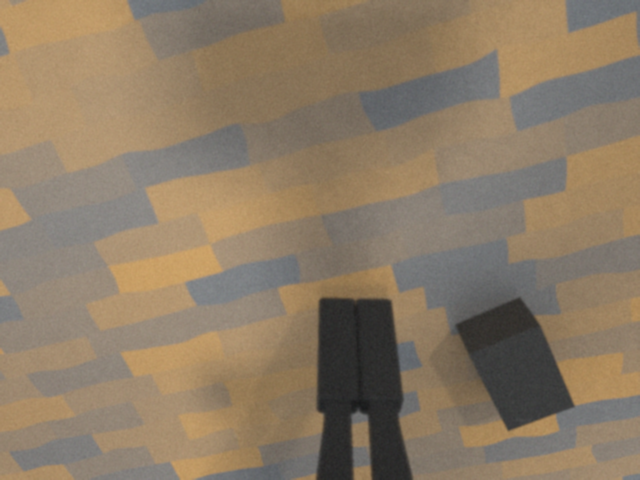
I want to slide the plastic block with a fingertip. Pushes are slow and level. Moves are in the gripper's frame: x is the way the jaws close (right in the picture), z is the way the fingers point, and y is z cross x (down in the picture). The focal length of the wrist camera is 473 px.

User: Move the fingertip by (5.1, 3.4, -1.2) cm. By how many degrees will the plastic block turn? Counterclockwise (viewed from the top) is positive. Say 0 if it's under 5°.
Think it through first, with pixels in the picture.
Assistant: The push goes from (354, 306) to (514, 410).
In the picture, it goes mostly right.
The center of mass is at (514, 364).
The push's line passes below the center of mass.
Pushing right, below the center of mass, turns it counterclockwise.
Answer: 17

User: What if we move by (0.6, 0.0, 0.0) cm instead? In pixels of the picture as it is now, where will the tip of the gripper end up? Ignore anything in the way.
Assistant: (377, 306)
